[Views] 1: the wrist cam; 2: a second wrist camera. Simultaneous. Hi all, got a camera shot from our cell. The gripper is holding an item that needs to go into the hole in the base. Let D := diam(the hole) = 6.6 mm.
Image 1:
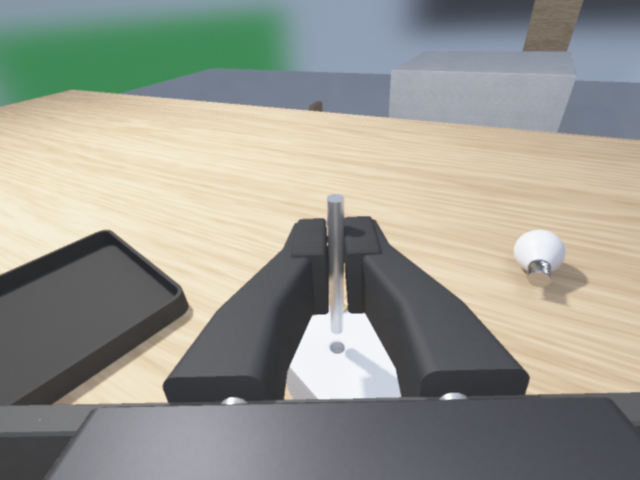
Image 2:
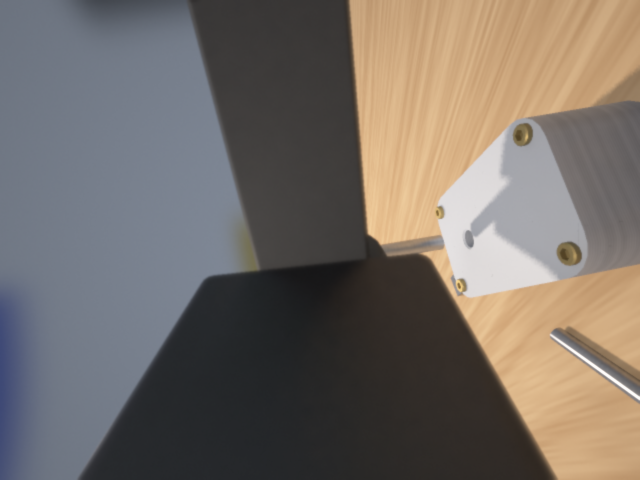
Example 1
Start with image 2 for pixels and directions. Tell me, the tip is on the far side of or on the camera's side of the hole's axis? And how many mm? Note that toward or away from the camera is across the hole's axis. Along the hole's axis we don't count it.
1.2 mm to the far side

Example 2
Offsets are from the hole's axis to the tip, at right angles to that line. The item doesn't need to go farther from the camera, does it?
No, it doesn't.

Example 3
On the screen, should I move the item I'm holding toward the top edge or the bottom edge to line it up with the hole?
bottom

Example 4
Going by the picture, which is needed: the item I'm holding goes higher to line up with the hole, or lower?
lower

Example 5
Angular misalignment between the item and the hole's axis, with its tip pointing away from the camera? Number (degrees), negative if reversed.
1
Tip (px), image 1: (336, 329)
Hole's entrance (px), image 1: (337, 346)
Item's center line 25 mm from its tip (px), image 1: (336, 285)
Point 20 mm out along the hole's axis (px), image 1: (336, 315)
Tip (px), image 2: (440, 242)
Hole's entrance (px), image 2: (468, 239)
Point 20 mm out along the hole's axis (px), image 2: (416, 248)
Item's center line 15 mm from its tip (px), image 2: (402, 248)
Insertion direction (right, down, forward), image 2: [0.98, -0.18, 0.06]
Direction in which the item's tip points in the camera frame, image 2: [0.98, -0.16, 0.07]
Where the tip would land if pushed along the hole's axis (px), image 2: (466, 237)
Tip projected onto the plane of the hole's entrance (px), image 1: (337, 343)

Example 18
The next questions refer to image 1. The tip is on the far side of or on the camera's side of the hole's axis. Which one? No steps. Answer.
Far side

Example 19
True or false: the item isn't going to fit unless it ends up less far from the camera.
True
